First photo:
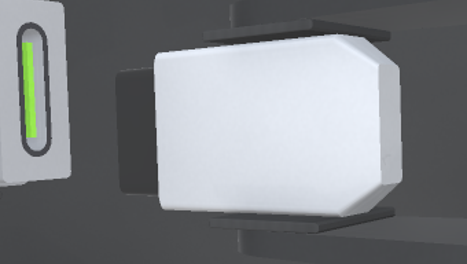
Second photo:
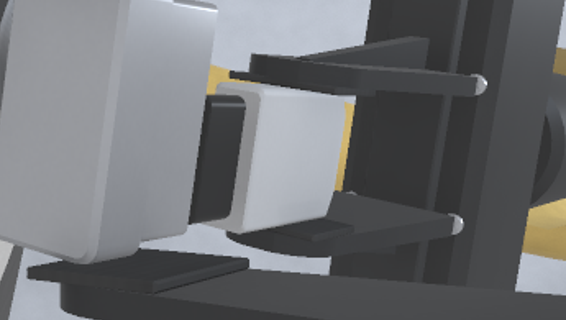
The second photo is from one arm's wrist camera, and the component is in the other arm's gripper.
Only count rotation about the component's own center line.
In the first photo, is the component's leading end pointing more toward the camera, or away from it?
Away

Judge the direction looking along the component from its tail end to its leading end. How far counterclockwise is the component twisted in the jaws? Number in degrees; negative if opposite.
0

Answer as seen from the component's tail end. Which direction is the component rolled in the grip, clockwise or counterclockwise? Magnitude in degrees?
0°
